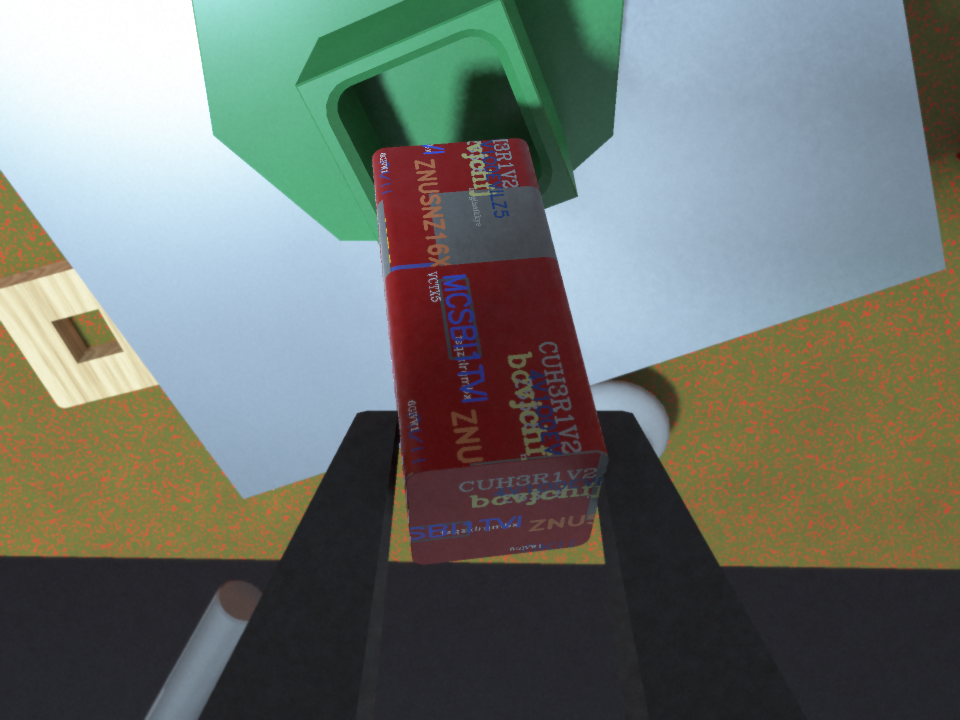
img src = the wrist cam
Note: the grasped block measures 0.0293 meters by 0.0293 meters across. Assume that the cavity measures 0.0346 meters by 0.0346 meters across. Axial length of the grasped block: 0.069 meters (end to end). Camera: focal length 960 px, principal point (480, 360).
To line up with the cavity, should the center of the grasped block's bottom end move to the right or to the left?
left
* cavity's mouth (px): (441, 143)

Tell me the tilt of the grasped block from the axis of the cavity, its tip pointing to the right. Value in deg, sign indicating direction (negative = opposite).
-9

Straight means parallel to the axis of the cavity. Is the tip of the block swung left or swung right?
It's swung left.

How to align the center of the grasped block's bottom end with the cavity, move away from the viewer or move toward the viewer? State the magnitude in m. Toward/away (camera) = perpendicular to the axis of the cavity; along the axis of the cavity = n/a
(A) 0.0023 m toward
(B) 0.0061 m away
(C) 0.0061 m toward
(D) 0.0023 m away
C

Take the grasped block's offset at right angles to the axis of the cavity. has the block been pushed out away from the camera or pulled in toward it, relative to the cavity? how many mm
pushed out away from the camera, 6.1 mm

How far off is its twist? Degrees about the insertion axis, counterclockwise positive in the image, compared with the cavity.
-22
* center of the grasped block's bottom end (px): (450, 201)
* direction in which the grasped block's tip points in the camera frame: [-0.14, -0.79, 0.60]

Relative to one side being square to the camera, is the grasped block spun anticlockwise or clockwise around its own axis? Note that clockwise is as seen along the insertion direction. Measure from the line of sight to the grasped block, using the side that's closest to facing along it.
clockwise
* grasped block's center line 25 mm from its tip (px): (467, 296)
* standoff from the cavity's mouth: 0.0143 m
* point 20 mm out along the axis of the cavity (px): (437, 183)

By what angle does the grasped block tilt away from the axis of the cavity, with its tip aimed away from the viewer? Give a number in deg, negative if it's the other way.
-18

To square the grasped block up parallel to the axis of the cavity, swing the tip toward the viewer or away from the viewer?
away
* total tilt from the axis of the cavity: 20°
